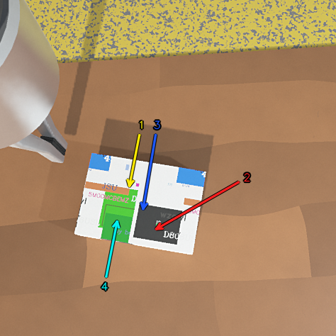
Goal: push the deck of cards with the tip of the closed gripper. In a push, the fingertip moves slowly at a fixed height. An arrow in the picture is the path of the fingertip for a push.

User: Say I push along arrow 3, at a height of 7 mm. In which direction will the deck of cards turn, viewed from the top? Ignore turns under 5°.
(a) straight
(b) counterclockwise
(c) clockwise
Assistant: a
